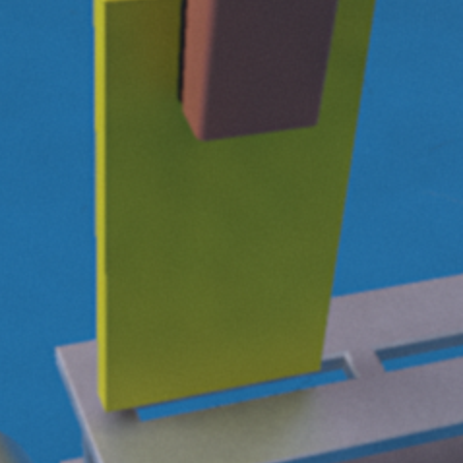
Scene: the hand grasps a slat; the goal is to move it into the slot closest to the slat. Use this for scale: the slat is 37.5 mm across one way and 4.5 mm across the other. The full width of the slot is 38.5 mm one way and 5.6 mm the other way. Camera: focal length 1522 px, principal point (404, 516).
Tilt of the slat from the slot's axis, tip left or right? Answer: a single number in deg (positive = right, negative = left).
0
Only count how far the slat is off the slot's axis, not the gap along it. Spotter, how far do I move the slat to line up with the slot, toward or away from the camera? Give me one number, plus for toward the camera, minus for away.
-2.5 mm
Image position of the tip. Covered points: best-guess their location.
(211, 382)
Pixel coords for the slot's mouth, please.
(246, 385)
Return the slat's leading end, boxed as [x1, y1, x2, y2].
[97, 352, 319, 413]
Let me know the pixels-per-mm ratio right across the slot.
5.9
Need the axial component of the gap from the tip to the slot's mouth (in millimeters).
2.5
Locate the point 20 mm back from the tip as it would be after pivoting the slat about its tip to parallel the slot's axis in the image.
(217, 294)
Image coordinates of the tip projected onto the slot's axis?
(247, 375)
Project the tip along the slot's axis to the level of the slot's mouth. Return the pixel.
(210, 392)
